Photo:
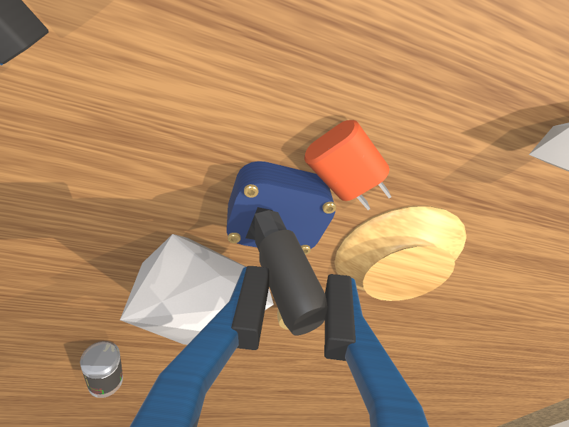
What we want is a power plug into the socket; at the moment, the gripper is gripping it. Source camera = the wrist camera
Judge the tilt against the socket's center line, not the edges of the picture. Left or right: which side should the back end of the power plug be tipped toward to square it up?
Left
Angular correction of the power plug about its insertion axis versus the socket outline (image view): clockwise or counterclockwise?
clockwise
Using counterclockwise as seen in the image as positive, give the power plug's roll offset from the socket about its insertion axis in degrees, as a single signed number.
18
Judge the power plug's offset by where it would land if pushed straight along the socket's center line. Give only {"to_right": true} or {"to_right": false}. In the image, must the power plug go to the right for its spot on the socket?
{"to_right": false}
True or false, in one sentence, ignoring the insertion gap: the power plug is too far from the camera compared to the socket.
False, it is not too far from the camera.
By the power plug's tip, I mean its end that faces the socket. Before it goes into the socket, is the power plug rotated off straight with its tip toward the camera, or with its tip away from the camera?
It's rotated with its tip toward the camera.
